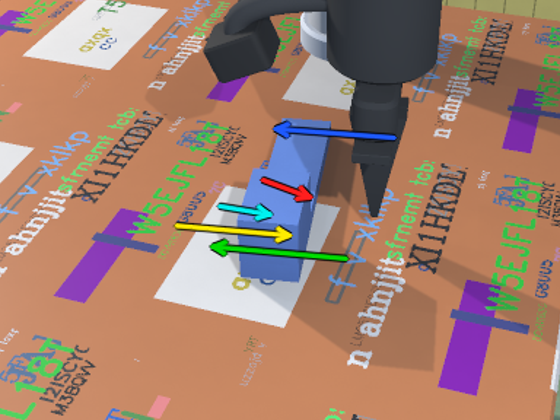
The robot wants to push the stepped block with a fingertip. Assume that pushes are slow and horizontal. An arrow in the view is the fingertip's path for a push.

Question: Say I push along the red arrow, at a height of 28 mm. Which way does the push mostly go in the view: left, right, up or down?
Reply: right

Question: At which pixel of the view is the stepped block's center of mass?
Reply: (283, 202)

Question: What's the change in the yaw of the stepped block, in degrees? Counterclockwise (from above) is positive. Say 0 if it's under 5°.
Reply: 0
